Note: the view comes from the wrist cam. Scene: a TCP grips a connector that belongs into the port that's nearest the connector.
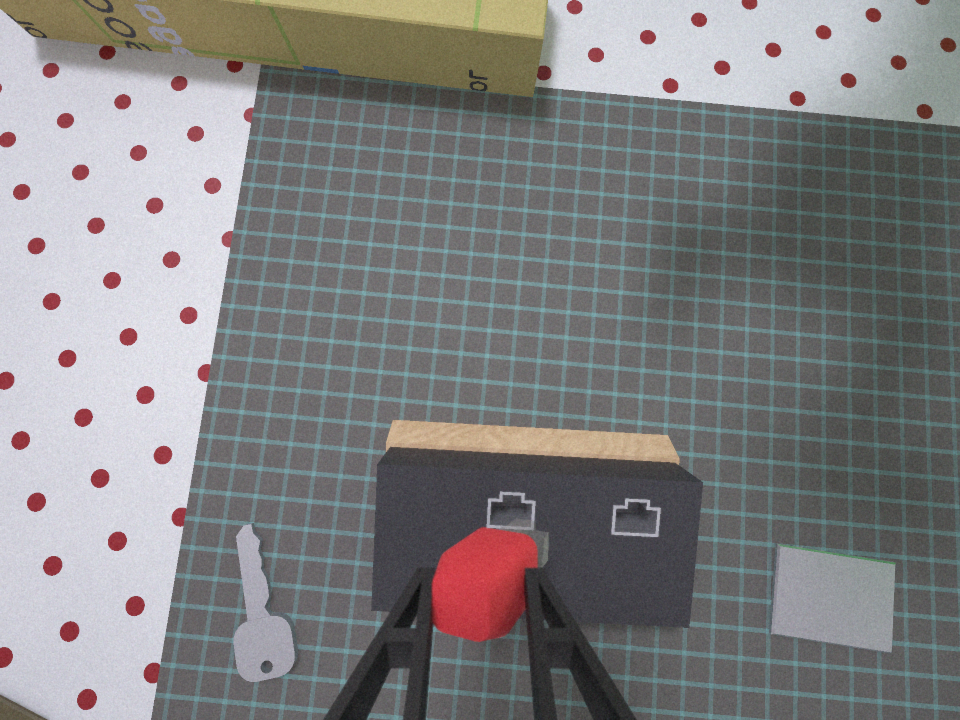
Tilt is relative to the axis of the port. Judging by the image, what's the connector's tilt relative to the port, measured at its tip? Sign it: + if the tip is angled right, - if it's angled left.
22°
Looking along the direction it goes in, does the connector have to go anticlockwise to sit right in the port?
No
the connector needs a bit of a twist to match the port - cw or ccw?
cw
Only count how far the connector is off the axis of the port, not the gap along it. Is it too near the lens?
Yes
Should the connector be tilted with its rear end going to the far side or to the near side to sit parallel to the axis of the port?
far side
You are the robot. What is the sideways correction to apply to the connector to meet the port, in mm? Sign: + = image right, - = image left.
-2.5 mm
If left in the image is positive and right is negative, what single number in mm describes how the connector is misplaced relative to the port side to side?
-2.5 mm
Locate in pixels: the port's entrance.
(510, 514)
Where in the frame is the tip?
(525, 542)
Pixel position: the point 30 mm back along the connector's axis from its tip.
(476, 590)
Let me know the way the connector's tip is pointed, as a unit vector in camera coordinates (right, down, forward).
[0.40, 0.06, 0.91]
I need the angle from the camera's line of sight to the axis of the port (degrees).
23°
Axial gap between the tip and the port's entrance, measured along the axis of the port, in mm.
22.0 mm
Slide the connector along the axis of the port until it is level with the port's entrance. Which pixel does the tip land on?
(518, 506)
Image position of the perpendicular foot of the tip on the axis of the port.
(516, 550)
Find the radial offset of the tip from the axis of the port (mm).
3.1 mm
